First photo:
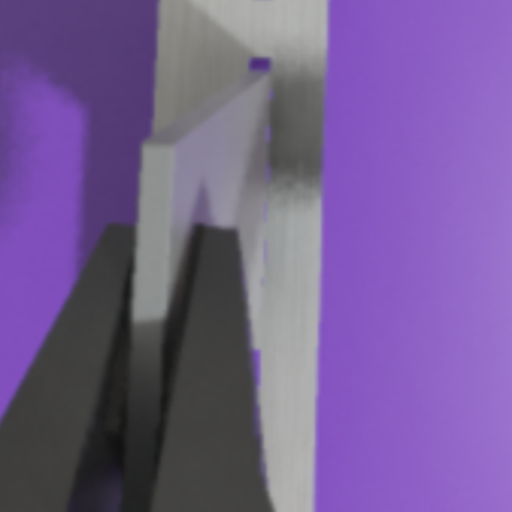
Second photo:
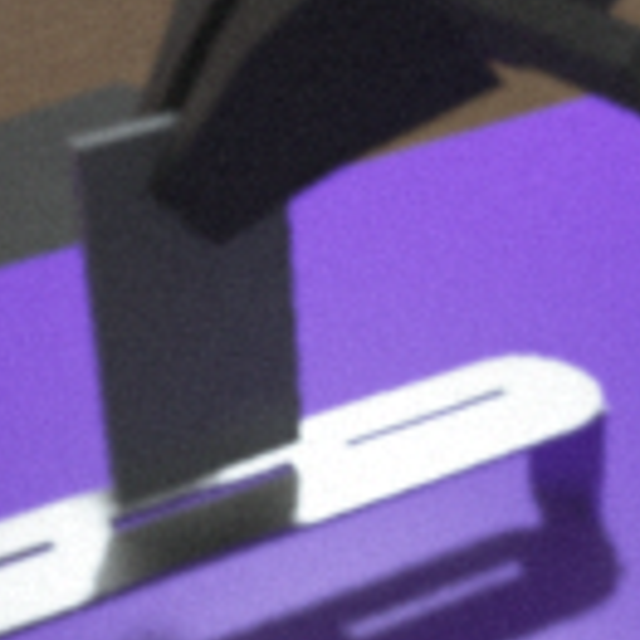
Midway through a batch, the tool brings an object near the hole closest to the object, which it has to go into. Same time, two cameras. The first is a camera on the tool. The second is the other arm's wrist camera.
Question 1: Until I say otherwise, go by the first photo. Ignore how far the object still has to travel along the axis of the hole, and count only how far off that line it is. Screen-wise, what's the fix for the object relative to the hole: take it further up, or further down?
Take it further up on the screen.
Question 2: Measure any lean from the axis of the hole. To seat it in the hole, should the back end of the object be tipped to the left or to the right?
right
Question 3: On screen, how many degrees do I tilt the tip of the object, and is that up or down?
1.6°, up
